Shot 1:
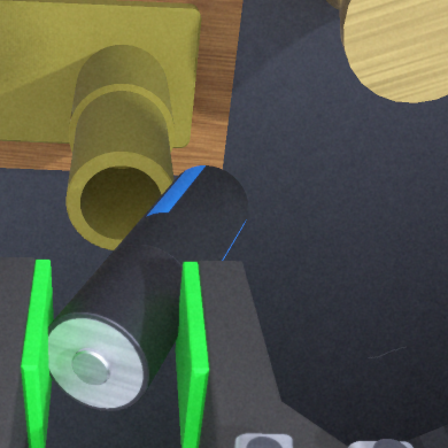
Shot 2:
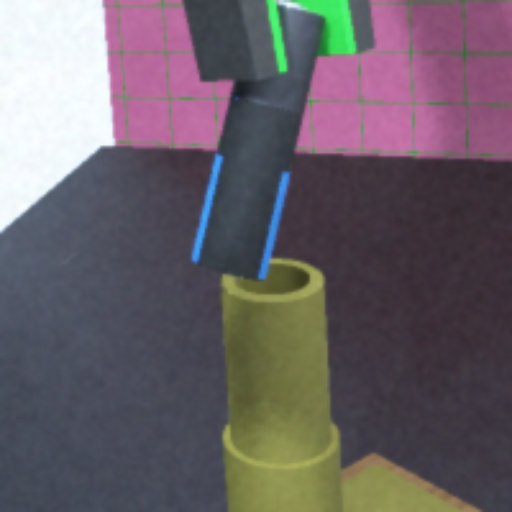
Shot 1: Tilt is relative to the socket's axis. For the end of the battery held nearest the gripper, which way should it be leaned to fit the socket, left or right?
right

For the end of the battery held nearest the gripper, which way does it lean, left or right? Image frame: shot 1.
left

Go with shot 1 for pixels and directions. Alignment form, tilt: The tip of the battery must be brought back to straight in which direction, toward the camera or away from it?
The tip must be brought back 5° toward the camera.

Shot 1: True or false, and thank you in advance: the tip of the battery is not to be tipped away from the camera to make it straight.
True

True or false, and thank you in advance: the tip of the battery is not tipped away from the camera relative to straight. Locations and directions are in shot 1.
False

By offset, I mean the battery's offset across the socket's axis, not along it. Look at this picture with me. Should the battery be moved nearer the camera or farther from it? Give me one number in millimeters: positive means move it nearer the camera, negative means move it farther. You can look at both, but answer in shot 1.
-3 mm

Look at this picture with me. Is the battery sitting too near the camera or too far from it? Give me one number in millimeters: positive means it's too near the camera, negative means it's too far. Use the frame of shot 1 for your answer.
+3 mm

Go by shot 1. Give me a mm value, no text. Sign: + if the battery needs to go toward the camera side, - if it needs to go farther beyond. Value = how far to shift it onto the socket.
-3

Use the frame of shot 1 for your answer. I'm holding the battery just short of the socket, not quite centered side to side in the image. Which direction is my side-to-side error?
Rightward.

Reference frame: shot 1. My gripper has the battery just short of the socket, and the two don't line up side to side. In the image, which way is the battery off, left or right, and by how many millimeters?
Right, 20 mm
